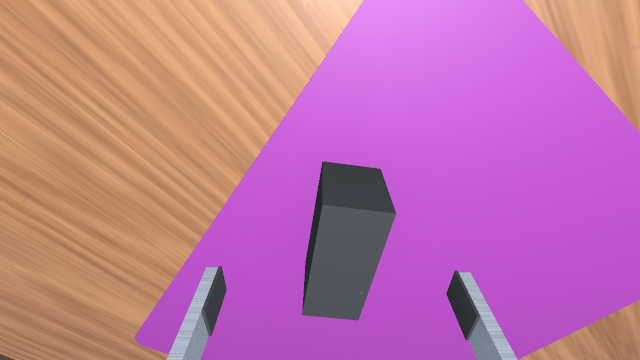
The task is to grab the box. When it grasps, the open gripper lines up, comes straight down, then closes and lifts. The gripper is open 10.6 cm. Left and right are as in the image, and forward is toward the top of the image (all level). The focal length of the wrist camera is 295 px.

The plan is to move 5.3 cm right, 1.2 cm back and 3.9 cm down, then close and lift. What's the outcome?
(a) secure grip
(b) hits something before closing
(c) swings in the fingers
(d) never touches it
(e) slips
b

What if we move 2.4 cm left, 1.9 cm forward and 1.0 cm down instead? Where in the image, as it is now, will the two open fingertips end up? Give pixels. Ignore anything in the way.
(171, 232) and (399, 237)

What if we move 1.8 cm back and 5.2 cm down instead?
(251, 232) and (414, 235)

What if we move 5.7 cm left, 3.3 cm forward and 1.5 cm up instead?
(43, 248) and (331, 254)

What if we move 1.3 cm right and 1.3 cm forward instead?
(248, 259) and (485, 263)
